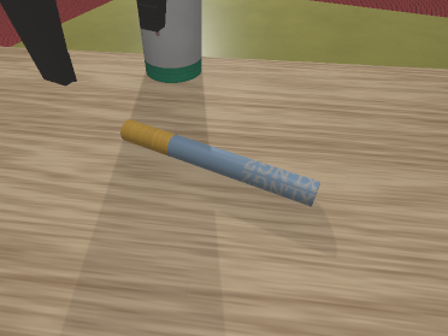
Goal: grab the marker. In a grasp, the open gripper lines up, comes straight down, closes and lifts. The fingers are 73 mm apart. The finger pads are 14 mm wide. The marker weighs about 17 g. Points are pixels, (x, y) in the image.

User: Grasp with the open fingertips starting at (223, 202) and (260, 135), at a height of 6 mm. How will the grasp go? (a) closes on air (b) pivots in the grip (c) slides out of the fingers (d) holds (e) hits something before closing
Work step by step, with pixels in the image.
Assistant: Way in: clear.
The fingers overlap it by 10 mm from their tips.
Width at the pads: 15 mm
Once gripped, the pads press on it head-on.
Weight: about 17 g
Center of mass: (210, 158), 22 mm horizontally from the middle of where it's gripped
The pads can hold that.
Answer: d
